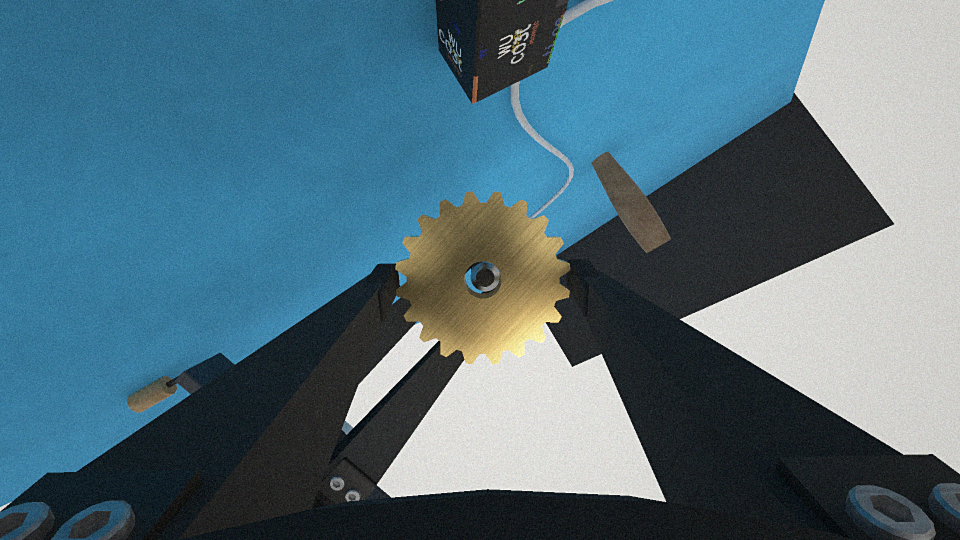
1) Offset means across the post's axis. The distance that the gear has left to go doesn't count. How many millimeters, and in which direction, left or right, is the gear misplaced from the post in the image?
0.9 mm, left
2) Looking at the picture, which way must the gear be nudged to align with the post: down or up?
Down
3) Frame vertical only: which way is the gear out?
Toward the top
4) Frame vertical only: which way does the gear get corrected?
Toward the bottom
